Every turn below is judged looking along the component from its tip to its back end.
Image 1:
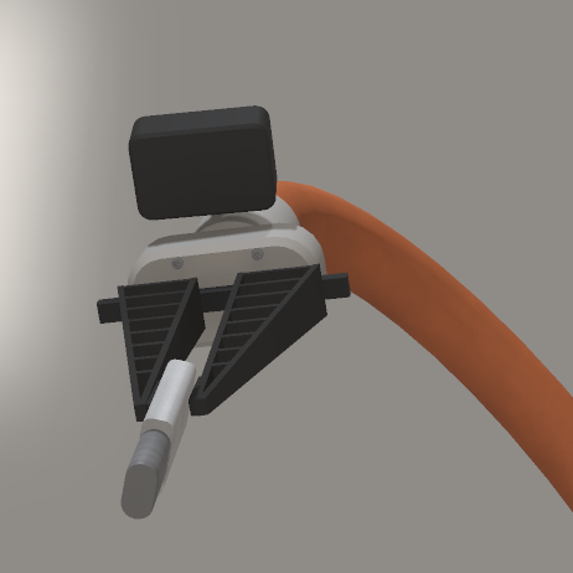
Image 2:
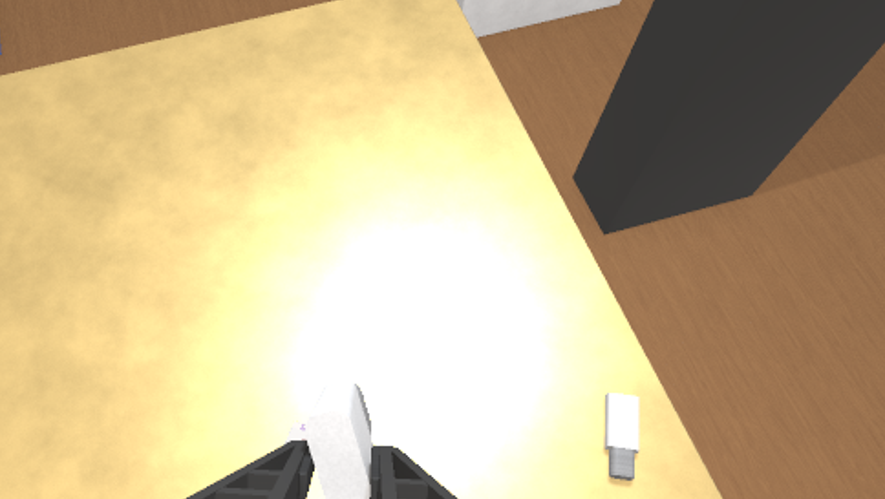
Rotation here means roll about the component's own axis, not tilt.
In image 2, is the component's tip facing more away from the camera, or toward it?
away
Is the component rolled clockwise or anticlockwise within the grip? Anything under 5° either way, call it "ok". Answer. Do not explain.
clockwise
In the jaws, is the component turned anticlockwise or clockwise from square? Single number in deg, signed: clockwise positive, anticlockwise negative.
20
